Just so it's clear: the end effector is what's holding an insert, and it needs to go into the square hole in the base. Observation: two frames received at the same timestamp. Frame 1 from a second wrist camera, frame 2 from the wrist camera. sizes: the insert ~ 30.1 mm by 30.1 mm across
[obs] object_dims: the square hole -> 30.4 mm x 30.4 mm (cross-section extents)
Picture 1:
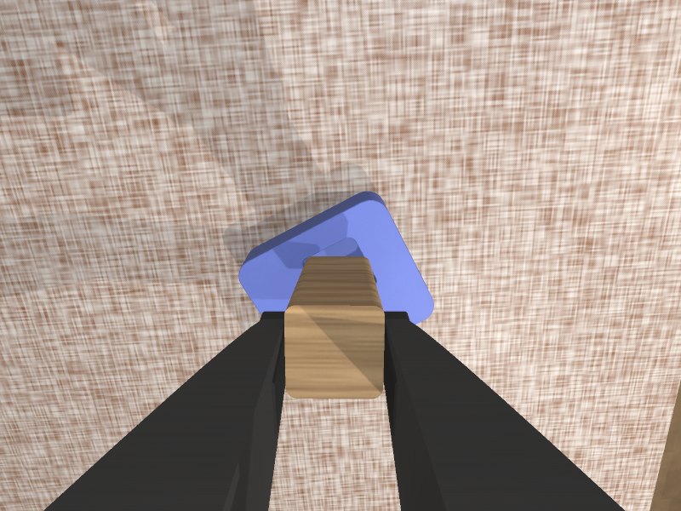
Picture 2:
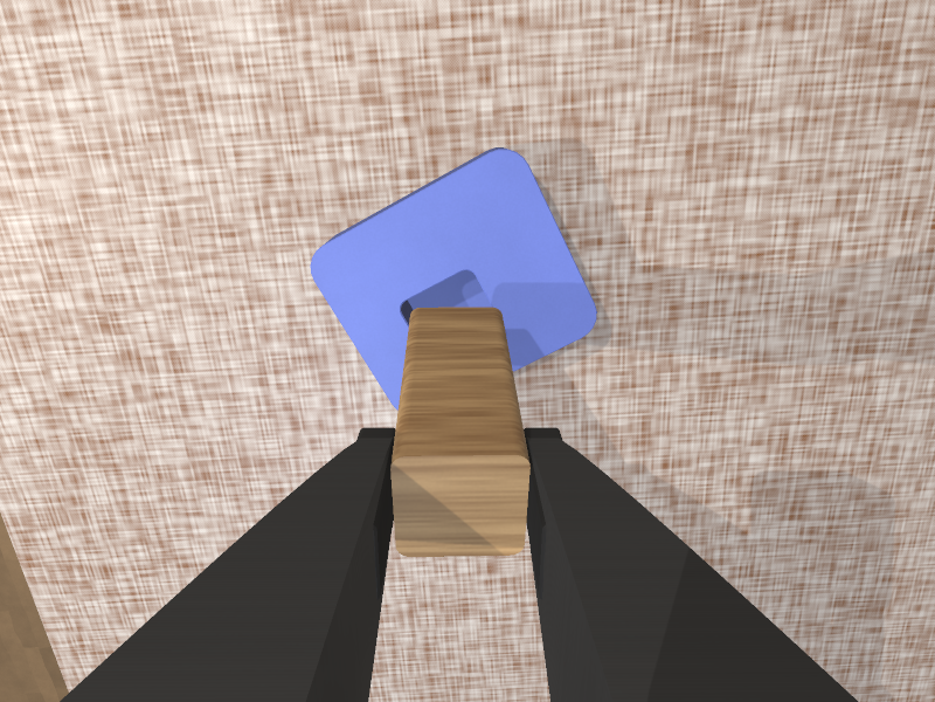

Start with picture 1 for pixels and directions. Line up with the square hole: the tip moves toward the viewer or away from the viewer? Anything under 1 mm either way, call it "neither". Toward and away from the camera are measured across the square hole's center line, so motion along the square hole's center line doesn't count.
Away

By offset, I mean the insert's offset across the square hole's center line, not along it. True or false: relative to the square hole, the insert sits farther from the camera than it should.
False

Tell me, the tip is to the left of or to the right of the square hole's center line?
Left

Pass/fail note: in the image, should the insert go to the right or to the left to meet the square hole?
To the right

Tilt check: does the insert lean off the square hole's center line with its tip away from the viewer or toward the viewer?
Away

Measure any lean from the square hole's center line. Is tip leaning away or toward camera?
away

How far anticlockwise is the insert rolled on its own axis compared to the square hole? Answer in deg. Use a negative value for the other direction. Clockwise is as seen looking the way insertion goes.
-28

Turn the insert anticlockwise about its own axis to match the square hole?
Yes

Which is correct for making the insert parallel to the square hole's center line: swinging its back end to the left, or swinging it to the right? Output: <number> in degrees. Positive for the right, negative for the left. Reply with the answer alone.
+1
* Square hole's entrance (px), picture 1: (339, 273)
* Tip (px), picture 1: (337, 287)
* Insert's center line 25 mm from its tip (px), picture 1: (336, 303)
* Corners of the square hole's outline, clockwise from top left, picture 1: (299, 262), (352, 235), (378, 284), (328, 308)
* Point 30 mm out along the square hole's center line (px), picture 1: (340, 298)
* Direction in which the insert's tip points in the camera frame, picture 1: [0.01, -0.18, 0.98]
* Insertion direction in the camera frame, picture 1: [-0.01, -0.34, 0.94]
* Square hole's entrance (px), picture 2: (453, 322)
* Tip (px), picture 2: (456, 348)
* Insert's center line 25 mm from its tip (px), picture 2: (457, 388)
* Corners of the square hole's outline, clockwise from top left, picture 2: (397, 305), (470, 267), (508, 337), (437, 373)
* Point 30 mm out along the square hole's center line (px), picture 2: (452, 349)
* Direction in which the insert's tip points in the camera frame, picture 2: [-0.03, -0.48, 0.88]
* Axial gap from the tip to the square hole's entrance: 22.8 mm
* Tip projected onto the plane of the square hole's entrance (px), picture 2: (456, 327)
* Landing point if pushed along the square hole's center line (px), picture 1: (337, 269)

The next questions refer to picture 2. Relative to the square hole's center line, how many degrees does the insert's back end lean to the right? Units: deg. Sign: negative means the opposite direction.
+1
